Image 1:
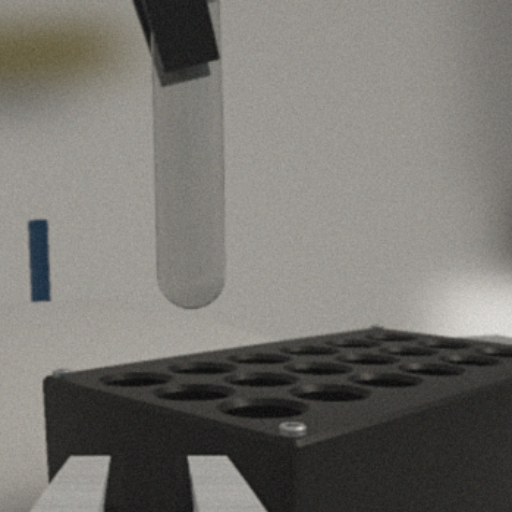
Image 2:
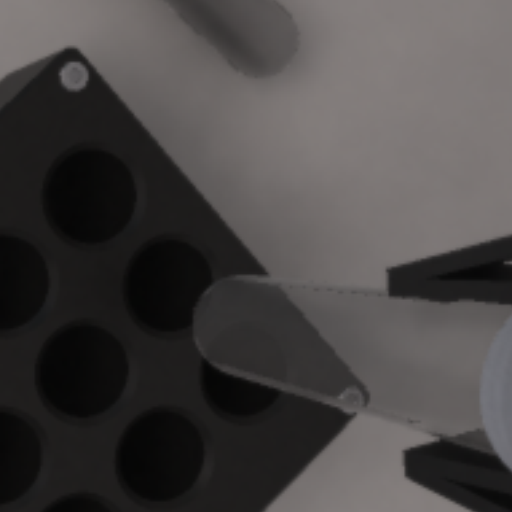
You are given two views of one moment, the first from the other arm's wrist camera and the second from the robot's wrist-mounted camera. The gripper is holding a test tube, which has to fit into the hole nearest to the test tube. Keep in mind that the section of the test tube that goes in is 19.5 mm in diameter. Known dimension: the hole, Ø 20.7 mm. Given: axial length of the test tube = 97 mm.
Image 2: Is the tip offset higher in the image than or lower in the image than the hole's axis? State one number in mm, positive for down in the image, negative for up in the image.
4.6
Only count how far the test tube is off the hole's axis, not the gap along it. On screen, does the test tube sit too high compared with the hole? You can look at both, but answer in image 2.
No
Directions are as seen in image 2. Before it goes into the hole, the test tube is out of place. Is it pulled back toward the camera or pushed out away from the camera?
Pushed out
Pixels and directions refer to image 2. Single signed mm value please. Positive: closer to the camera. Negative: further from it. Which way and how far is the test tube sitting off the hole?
-1.5
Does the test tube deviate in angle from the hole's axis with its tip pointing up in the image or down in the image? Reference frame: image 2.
down
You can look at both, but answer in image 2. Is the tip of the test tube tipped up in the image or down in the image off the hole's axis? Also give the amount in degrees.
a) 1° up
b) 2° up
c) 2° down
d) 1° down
c
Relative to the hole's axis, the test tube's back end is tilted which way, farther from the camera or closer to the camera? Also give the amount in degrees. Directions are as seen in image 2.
1° closer
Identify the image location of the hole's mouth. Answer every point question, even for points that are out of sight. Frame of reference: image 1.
[193, 391]
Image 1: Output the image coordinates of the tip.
[191, 308]
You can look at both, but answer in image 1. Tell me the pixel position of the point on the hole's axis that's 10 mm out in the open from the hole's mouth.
[193, 356]
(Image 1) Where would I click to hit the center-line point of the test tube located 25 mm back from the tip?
[190, 220]
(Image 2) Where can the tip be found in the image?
[221, 320]
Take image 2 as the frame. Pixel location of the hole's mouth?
[173, 286]
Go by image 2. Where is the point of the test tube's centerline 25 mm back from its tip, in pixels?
[284, 333]
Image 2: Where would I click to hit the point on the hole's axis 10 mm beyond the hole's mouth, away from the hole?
[192, 290]
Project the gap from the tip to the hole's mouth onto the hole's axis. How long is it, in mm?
23.1 mm
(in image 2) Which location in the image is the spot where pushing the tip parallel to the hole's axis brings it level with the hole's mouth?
[174, 308]
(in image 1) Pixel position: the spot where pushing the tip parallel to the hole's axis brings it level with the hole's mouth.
[193, 388]
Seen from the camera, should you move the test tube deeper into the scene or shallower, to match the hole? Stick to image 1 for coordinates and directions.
Shallower
